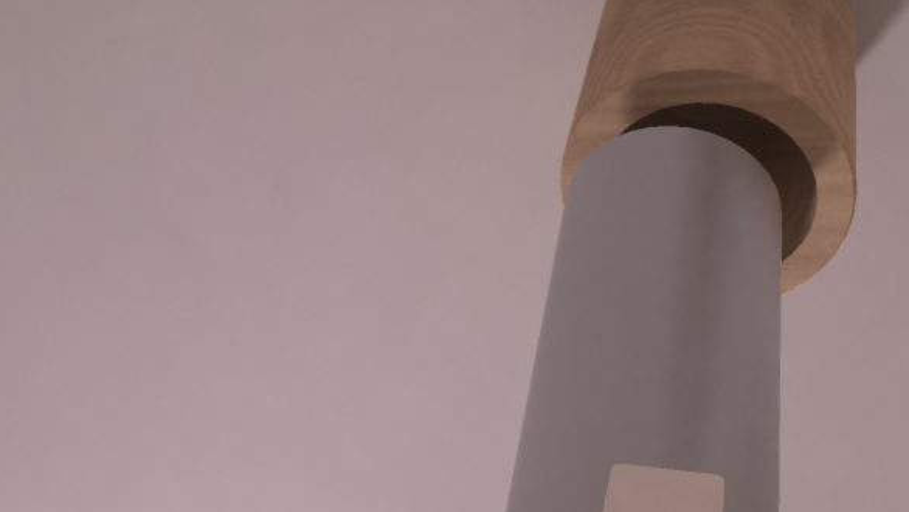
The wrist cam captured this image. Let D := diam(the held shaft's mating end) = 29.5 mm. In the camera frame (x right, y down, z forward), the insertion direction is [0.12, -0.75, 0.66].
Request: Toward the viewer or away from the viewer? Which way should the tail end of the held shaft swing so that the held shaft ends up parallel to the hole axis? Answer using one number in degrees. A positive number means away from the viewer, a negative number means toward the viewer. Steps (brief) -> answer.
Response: If it were straight, the held shaft would be seen about 38° from end-on
It's seen about 40° from end-on
Its tail end leans 40 - 38 = 2° away from the viewer, so its tip points toward the viewer
Answer: -2
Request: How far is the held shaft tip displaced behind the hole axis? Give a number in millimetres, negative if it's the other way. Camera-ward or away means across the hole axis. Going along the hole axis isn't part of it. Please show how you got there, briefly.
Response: Tip at (672, 216), hole at (705, 199)
Gap along the axis ≈ 7.8 mm
Pushed straight in, it lands at (678, 181)
Its miss has a component of 13.5 px toward the viewer
Scale that way ≈ 5.79 px/mm
Offset = 13.5 / 5.79 = 2.3 mm
Answer: -2.3
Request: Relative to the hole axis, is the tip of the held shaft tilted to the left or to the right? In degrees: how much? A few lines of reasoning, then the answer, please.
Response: Tip at (672, 216)
30 mm back along its center line: (656, 381)
If it were straight, that would be at (647, 374)
The difference has a component of 9.4 px to the right
At about 8.38 px/mm, that's 9.4 / 8.38 = 1.1 mm
Its tail end leans asin(1.1 / 30) = 2° that way, so its tip points to the left
Answer: 2 degrees left
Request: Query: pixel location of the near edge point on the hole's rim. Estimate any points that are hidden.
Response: (720, 104)
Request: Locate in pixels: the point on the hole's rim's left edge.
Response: (596, 184)
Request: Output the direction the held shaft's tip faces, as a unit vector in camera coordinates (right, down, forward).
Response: [0.08, -0.77, 0.63]
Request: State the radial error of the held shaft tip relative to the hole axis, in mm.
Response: 4.8
